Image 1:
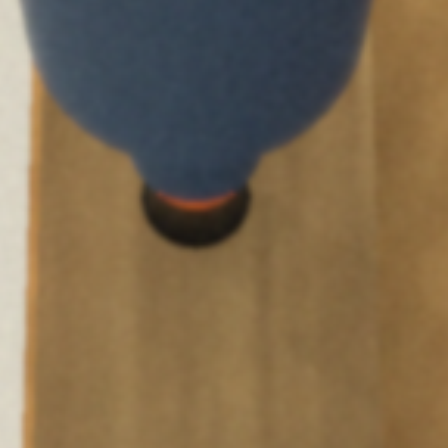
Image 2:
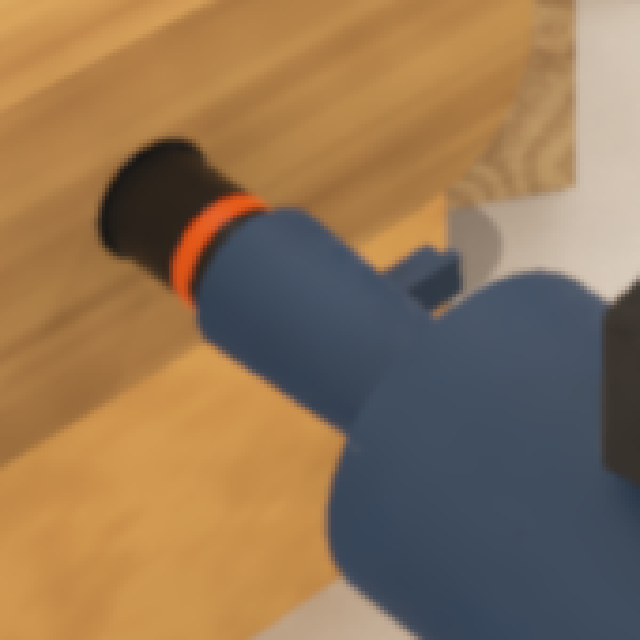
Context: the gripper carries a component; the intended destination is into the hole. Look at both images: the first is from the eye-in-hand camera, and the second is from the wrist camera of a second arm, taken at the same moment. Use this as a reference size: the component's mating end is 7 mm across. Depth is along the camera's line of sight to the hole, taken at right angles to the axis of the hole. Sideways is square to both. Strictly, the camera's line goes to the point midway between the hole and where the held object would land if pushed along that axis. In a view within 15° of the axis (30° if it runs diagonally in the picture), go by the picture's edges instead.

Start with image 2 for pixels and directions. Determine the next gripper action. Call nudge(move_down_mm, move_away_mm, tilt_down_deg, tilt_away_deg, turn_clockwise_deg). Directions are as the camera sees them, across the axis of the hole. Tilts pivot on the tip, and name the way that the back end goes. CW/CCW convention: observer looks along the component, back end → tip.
nudge(0.0, 0.0, 0, 0, 0)
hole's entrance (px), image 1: (196, 197)
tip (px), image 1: (196, 196)
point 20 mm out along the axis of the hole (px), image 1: (196, 62)
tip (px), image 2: (154, 200)
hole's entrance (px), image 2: (153, 199)
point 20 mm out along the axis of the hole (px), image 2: (388, 375)
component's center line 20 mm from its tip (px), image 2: (390, 376)
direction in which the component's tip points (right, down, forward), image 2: [-0.70, -0.49, 0.52]
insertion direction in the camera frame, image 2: [-0.70, -0.49, 0.52]
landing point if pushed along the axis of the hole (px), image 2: (153, 199)
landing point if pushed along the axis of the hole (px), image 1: (196, 197)
